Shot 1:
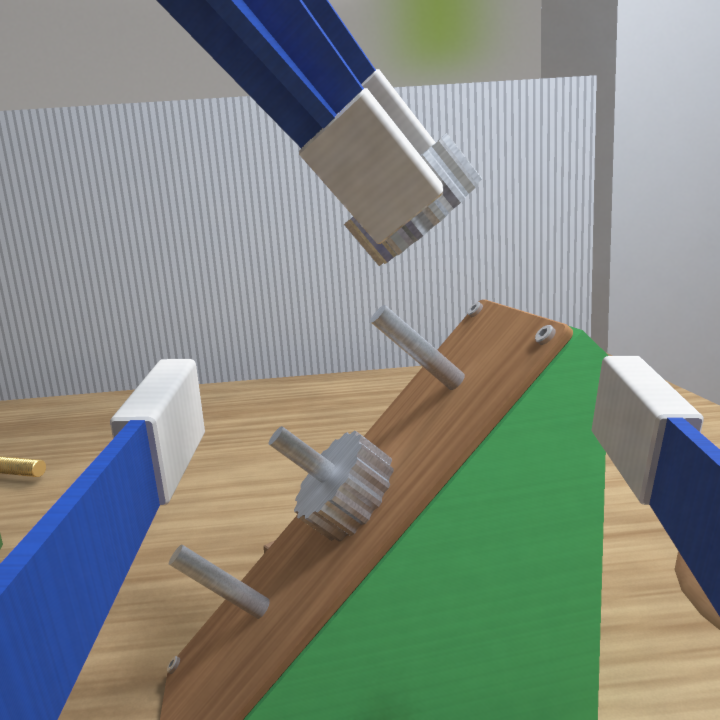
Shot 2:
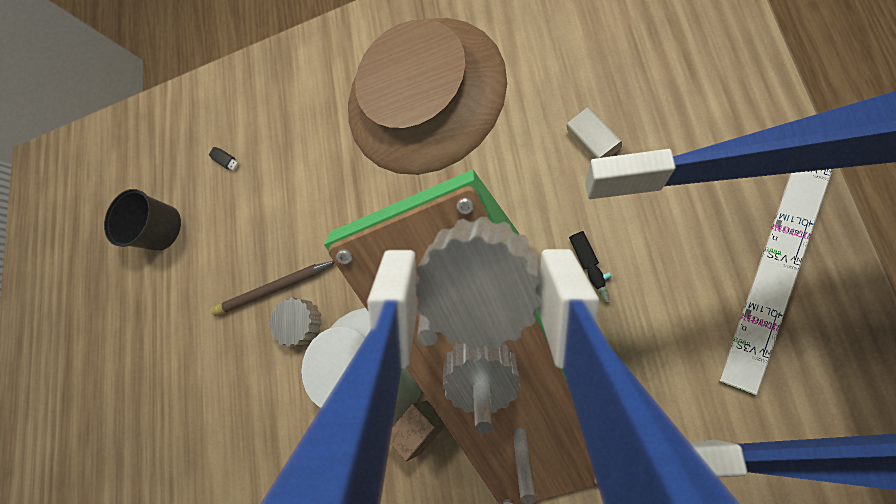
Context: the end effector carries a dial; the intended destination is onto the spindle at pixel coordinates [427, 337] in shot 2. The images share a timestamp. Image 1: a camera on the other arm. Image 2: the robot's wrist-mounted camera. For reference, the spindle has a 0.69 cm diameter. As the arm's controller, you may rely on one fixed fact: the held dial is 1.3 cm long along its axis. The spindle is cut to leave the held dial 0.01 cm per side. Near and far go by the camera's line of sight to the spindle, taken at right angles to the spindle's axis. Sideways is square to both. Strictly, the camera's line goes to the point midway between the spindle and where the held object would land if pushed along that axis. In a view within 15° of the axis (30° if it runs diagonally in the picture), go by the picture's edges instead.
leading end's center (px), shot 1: [428, 222]
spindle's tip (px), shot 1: [377, 313]
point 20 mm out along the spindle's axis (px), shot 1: [328, 270]
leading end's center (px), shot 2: [481, 272]
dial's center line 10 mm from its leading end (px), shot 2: [477, 289]
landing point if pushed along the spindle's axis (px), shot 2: [479, 248]
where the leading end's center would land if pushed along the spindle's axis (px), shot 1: [465, 257]
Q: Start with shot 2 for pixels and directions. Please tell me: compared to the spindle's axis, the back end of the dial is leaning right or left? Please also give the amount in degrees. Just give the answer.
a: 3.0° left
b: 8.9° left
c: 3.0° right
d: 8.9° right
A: b
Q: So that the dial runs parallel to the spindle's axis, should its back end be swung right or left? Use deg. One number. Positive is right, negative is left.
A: +8.9
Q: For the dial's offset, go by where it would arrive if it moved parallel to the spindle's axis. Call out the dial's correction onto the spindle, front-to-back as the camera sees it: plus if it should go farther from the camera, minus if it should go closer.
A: +34.7 mm
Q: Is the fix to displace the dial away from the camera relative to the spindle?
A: Yes
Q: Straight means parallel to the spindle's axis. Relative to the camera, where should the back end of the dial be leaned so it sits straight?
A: Away from the camera
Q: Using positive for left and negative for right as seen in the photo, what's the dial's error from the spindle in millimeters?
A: -16.2 mm
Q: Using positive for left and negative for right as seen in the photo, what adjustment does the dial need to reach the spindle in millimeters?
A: +16.2 mm
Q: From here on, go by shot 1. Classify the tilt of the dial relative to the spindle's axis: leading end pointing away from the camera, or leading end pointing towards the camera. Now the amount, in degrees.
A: towards, 6.8°
